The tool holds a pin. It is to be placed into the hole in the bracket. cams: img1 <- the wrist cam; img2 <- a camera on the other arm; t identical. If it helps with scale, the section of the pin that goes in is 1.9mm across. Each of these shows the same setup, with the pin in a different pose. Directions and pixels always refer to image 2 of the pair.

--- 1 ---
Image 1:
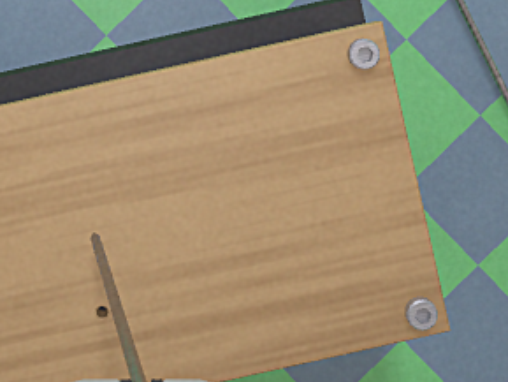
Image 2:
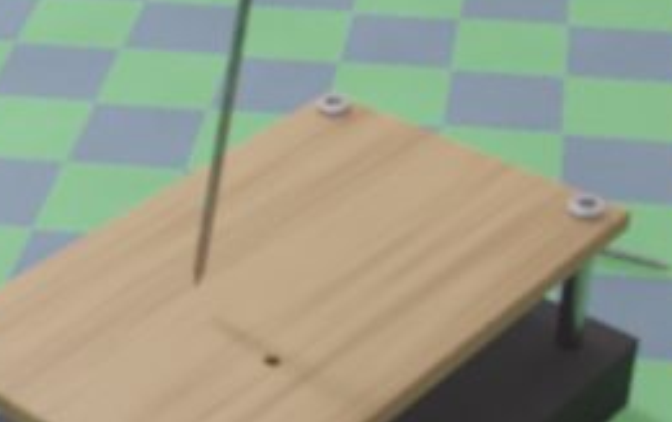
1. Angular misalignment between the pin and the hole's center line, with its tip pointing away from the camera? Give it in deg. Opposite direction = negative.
-4
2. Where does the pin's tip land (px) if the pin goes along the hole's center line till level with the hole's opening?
(197, 307)
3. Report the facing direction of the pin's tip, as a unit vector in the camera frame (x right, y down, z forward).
[-0.17, 0.80, 0.58]
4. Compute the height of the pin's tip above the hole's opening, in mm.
4 mm

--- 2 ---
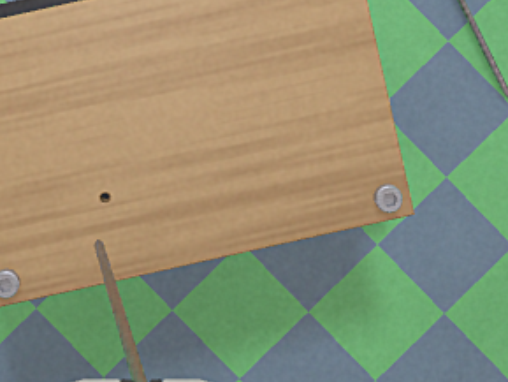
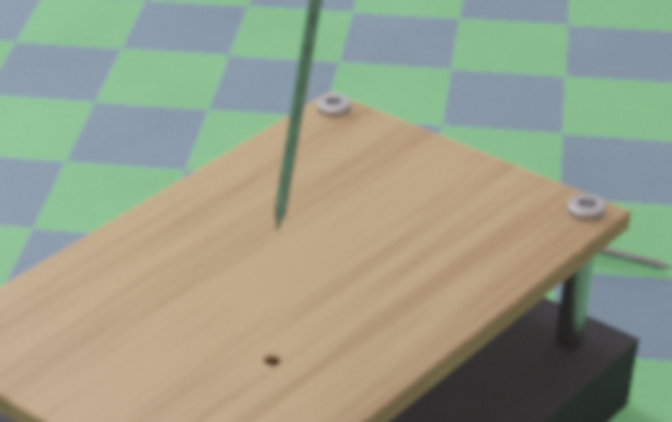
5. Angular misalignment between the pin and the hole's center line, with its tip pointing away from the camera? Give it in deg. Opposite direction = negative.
-5
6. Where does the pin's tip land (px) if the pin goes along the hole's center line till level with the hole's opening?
(278, 364)
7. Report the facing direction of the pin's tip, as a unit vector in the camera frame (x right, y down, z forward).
[-0.14, 0.81, 0.57]
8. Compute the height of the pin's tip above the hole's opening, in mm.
24 mm

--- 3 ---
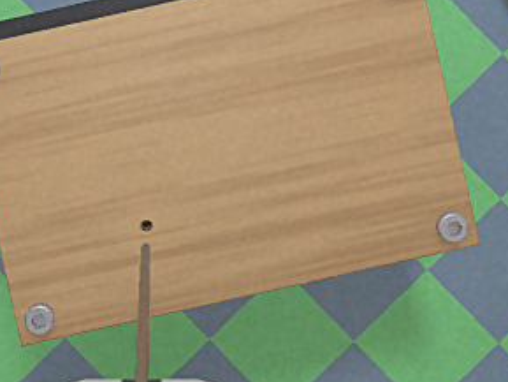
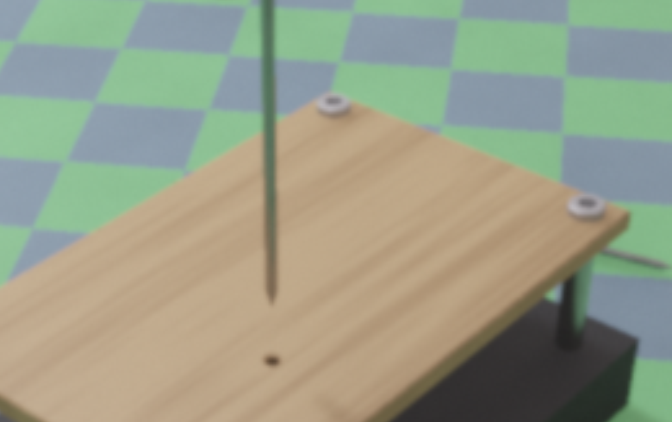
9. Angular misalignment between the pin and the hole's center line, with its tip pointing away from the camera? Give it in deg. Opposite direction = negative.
0
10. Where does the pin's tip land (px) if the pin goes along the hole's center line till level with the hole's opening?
(272, 359)
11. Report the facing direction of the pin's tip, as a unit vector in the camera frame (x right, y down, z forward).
[0.02, 0.76, 0.65]
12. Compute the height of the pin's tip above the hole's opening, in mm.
10 mm
